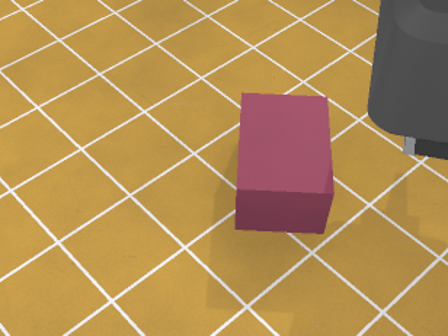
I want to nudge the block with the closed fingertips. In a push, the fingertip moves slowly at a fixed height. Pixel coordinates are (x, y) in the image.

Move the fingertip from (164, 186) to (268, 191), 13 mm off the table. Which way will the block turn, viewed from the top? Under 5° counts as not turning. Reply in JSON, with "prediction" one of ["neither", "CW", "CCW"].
{"prediction": "CCW"}

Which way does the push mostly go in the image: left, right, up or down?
right
